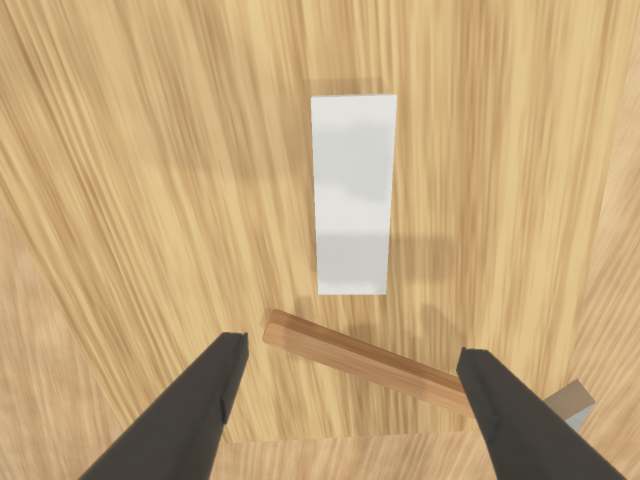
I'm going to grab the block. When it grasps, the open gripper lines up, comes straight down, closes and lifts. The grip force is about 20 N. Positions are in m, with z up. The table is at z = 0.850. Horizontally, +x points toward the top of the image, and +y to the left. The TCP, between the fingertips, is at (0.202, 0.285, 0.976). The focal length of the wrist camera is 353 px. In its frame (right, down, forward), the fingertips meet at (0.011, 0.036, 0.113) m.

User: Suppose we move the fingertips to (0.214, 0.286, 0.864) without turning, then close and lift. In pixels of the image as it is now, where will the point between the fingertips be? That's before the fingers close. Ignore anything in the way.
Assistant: (344, 203)

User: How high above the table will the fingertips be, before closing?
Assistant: 0.014 m

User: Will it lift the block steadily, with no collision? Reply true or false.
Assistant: true

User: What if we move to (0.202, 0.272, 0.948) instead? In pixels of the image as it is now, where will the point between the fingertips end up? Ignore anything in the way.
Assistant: (384, 302)

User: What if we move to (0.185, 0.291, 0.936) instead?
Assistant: (334, 317)
